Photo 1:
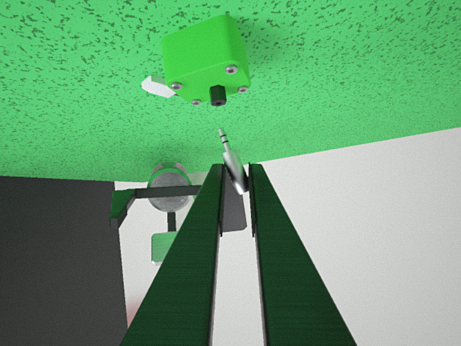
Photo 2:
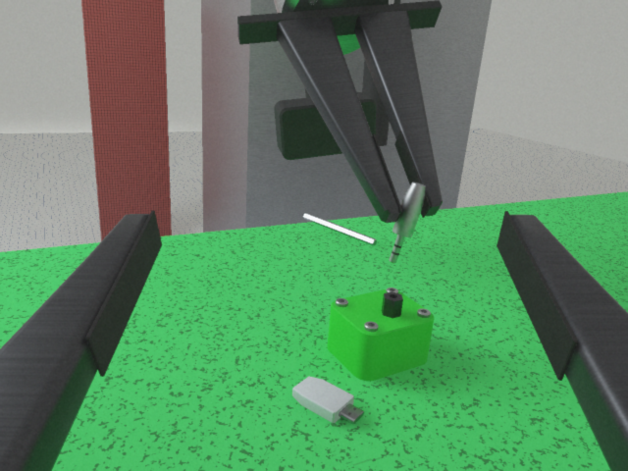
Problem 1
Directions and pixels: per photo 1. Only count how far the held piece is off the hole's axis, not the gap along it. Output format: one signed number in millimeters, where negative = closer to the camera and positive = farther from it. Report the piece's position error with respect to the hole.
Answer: -3
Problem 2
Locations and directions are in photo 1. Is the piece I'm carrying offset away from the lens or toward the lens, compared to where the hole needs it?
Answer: It's offset toward the lens.
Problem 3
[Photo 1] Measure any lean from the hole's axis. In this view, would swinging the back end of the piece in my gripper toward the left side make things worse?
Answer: No
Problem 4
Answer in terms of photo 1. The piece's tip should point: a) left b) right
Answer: b
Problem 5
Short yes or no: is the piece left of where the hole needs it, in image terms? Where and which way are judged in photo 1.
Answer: Yes
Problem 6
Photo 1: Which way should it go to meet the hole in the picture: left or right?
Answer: Right
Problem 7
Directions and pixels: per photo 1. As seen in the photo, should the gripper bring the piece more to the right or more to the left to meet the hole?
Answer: It should bring it more to the right.
